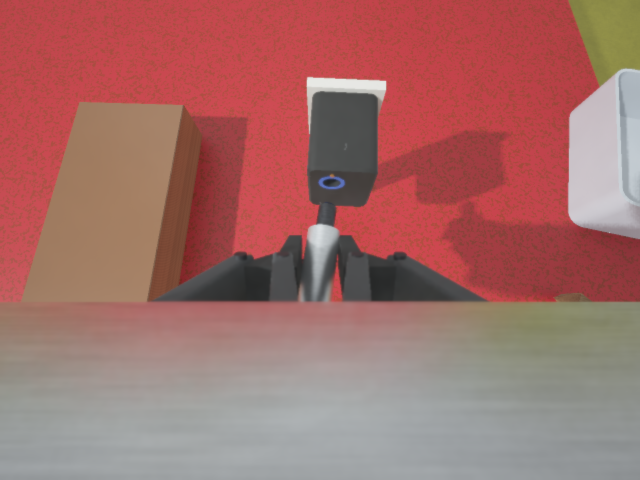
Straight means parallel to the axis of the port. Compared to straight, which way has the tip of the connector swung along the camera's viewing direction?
Away from the camera
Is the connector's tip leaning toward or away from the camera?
It's leaning away from the camera.
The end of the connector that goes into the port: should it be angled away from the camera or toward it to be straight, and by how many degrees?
Toward the camera, 6°
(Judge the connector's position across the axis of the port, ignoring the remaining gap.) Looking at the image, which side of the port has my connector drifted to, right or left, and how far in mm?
Left, 1 mm
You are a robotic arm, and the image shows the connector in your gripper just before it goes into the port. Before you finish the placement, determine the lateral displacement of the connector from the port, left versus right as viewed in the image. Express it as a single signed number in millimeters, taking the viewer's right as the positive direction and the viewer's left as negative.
-1 mm
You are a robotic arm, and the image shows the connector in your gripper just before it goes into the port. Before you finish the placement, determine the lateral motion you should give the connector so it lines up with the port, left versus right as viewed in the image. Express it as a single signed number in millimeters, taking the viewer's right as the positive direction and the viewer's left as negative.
+1 mm
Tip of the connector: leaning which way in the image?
Right
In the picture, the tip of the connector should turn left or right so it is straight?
left
